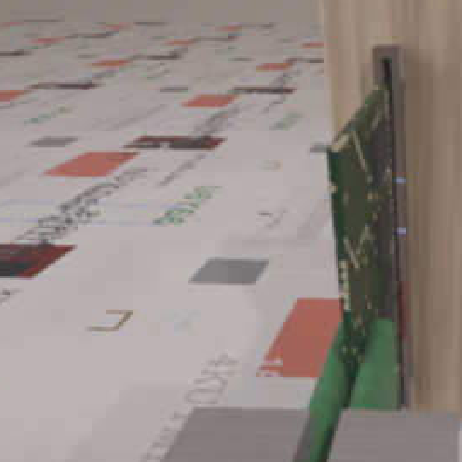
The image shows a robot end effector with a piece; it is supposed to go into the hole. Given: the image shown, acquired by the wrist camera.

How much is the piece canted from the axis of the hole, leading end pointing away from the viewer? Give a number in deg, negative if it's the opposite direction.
0

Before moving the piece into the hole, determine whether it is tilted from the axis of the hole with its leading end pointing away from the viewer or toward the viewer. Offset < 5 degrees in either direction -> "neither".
neither

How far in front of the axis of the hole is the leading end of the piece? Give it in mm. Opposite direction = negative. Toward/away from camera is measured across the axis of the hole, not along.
-2.8
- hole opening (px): (394, 255)
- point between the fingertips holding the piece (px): (369, 364)
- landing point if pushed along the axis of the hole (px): (396, 267)
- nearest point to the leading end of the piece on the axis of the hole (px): (390, 271)
